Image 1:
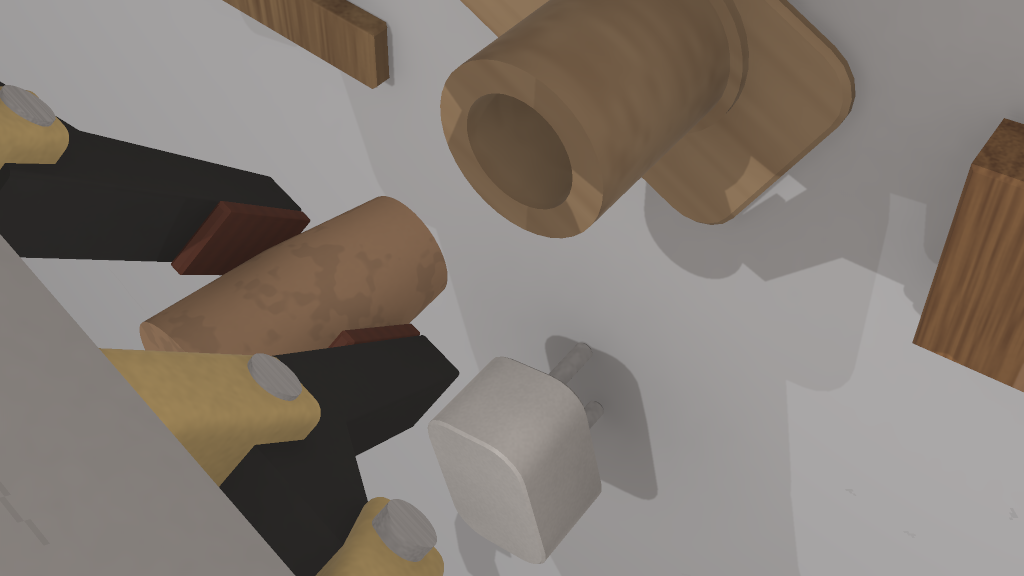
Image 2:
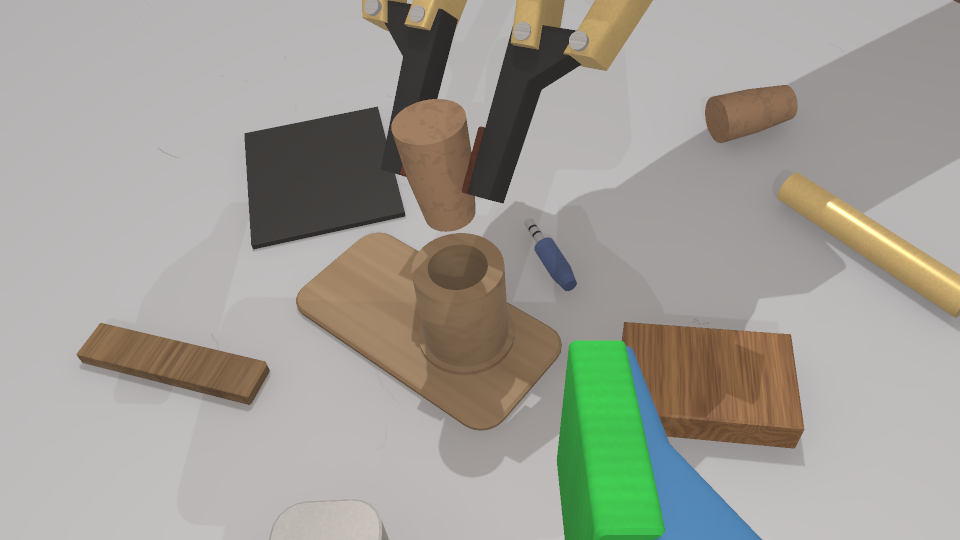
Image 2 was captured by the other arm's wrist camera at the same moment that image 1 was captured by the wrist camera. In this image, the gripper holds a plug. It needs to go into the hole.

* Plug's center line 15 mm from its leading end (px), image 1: [312, 311]
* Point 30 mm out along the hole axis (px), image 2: [447, 193]
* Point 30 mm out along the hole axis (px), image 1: [364, 282]
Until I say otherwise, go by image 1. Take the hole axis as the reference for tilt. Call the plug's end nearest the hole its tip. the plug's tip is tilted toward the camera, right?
yes
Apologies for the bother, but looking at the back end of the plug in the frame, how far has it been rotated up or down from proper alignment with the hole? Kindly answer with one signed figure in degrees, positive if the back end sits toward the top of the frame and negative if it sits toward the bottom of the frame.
+5°
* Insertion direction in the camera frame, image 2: [0.07, 0.66, 0.75]
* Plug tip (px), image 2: [450, 213]
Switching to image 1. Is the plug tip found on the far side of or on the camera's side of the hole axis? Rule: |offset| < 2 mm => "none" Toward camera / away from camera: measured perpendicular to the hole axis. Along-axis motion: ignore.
none
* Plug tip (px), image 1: [407, 246]
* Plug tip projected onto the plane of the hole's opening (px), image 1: [517, 153]
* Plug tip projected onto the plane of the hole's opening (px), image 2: [457, 266]
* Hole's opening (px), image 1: [518, 153]
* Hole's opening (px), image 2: [457, 266]
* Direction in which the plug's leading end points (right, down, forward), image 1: [0.68, -0.53, 0.50]
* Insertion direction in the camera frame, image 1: [0.62, -0.59, 0.52]
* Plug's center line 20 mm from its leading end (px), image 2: [437, 157]
